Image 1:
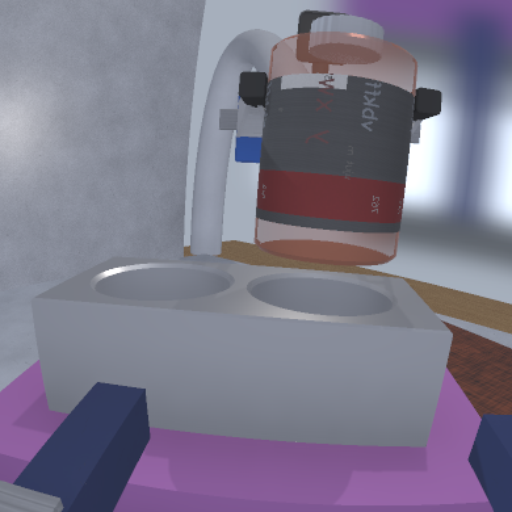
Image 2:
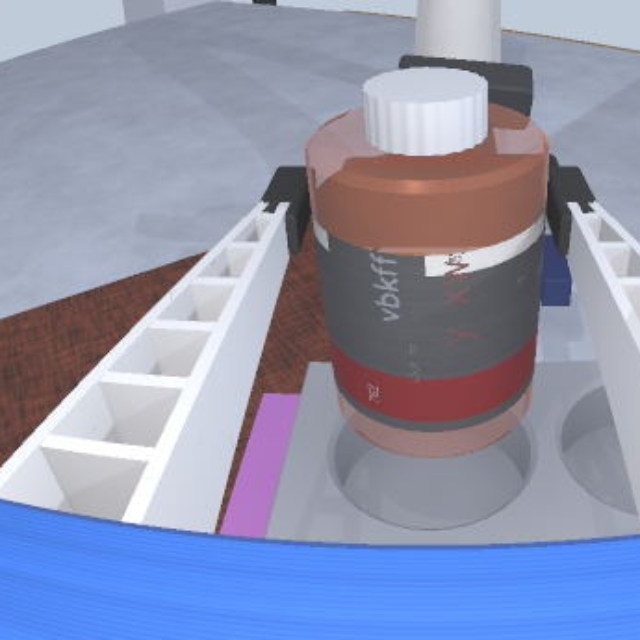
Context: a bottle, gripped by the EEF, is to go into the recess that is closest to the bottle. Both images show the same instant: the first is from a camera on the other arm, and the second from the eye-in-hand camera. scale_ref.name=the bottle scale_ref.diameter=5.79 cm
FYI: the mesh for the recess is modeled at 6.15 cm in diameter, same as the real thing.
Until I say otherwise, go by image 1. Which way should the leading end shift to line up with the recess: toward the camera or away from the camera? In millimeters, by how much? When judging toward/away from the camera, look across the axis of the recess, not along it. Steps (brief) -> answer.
Image 1: leading end at (324, 250), recess at (322, 290)
Image 2: leading end at (434, 390), recess at (432, 445)
Let g be the gap along the axis, d the offset away from image 1's camera, and s the offset to the right in image 1
s ≈ -0.7 mm
In image 1 it looks 16.4 mm out along the axis: 0.96 g + 0.26 d = 16.4
In image 2 it looks 16.6 mm out along the axis: 0.67 g - 0.74 d + 0.09 s = 16.6
Solving: g = 18.6 mm, d = -5.7 mm
=> away, 5.7 mm
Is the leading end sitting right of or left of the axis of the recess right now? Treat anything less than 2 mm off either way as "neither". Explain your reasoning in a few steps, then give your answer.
Leading end at (324, 250), recess at (322, 290)
Gap along the axis ≈ 18.5 mm
Pushed straight in, it lands at (320, 294)
Its miss has a component of 1.6 px left
Scale that way ≈ 2.35 px/mm
Offset = 1.6 / 2.35 = 0.7 mm
=> neither
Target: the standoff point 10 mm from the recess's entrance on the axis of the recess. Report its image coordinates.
(324, 268)
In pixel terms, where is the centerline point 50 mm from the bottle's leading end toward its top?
(337, 128)
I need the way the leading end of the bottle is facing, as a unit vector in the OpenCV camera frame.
[-0.10, 0.94, 0.32]
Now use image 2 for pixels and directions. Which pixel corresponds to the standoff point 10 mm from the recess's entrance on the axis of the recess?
(431, 423)
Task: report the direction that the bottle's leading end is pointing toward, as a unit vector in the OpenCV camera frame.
[0.03, 0.89, 0.45]
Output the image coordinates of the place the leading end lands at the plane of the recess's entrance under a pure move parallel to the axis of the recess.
(435, 432)
